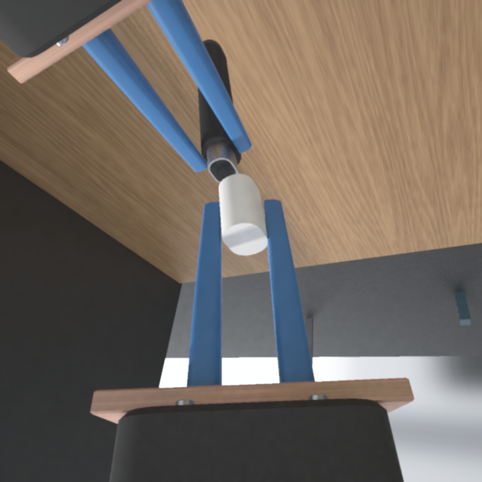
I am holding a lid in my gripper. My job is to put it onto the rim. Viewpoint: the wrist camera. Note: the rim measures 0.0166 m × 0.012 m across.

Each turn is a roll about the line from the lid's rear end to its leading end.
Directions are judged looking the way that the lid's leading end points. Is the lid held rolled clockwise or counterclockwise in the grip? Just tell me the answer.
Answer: Counterclockwise
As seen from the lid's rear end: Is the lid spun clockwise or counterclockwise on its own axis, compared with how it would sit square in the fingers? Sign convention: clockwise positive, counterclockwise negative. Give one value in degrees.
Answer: -24
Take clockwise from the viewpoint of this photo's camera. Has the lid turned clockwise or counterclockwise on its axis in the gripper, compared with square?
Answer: Counterclockwise
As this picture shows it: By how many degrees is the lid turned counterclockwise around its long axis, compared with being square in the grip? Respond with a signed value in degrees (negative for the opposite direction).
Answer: 24
